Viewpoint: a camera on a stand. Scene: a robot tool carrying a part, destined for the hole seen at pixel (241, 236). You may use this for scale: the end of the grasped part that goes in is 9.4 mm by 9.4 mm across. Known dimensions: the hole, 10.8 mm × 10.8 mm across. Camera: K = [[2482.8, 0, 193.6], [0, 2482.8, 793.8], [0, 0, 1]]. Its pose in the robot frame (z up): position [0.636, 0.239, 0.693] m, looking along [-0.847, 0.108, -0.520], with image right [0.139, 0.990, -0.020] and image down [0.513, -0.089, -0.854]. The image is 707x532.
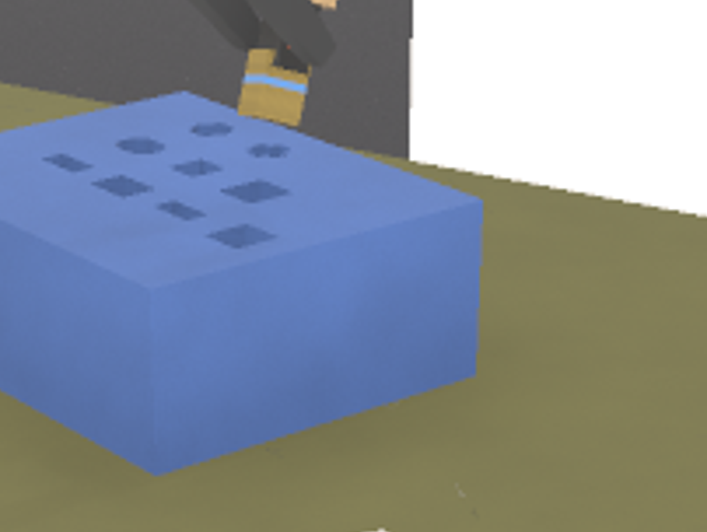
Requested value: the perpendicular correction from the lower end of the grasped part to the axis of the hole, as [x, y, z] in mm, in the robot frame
[10.4, -7.1, 0.0]
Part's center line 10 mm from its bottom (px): x=278, y=68
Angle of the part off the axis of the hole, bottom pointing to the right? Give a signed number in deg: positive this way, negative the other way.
-12
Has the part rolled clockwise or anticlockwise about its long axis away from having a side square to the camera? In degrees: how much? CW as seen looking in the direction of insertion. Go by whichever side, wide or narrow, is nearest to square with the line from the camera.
Hard to tell from this view: probably between 7 degrees anticlockwise and 42 degrees anticlockwise. I'd look again from closer, or from another side.
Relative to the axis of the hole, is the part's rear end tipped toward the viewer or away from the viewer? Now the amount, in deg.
20 degrees away
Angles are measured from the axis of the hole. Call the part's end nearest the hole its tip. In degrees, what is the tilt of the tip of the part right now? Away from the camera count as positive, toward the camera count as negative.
-20°
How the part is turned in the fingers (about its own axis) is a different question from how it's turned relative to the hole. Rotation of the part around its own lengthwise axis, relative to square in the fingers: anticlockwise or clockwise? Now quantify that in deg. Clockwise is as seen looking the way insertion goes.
Unclear from this view: probably between 33 degrees clockwise and 1 degree anticlockwise. I'd look again from closer, or from another side.
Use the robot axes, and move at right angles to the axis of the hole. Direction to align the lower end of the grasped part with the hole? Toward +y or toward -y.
-y
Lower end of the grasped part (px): x=267, y=120
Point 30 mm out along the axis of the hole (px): x=239, y=84
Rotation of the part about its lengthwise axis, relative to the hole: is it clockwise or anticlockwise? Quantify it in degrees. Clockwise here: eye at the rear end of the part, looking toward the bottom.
Can't tell exactly from this view: probably between 39 degrees clockwise and 4 degrees clockwise. I'd look again from closer, or from another side.
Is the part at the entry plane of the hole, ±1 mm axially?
No
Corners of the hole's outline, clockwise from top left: x=203, y=235, x=246, y=223, x=279, y=237, x=236, y=249
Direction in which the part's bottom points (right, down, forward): [-0.20, 0.96, 0.21]
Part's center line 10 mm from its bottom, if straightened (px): x=267, y=69
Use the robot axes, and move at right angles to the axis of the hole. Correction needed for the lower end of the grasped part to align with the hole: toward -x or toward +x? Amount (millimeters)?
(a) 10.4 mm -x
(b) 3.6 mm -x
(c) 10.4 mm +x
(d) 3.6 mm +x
c
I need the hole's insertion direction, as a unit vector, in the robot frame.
[0.00, 0.00, -1.00]
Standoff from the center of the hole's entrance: 19.7 mm
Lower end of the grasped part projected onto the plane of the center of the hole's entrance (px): x=268, y=217
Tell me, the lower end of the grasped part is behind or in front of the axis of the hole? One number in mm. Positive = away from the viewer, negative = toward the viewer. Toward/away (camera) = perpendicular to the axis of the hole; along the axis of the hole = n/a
+11.4
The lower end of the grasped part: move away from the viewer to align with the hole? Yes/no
No
